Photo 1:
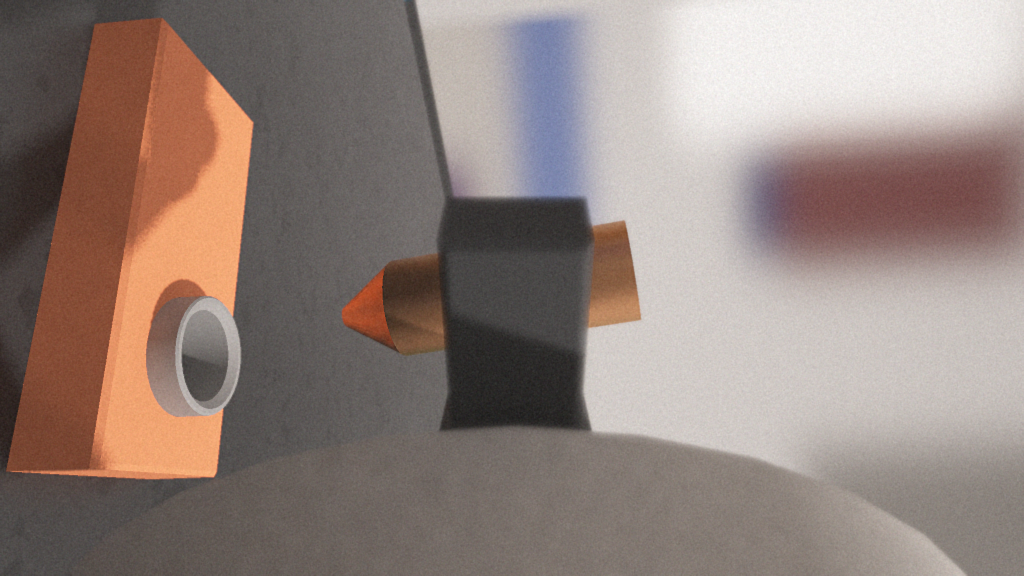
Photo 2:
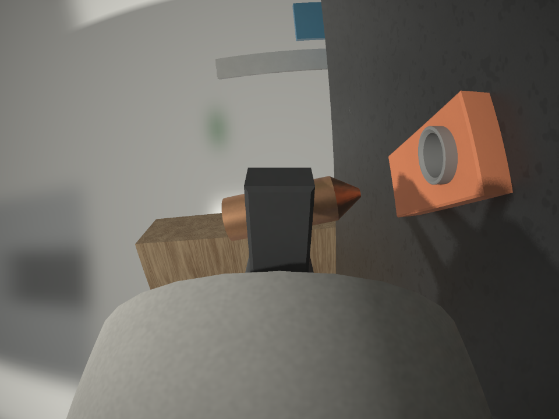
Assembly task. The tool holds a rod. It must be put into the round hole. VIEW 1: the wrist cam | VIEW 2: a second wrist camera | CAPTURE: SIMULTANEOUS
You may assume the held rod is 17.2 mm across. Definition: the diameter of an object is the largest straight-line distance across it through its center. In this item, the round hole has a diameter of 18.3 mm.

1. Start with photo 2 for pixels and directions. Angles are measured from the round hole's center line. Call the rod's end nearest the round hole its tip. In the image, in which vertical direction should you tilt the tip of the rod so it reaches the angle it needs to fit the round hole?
Down

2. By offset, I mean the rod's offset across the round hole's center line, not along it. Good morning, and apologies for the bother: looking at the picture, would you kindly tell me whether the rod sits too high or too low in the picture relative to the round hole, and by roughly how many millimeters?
Too low, by 12.7 mm

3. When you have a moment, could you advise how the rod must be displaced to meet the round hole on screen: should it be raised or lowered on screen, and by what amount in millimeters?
Raised, 12.7 mm

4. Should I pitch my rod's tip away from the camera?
Yes.
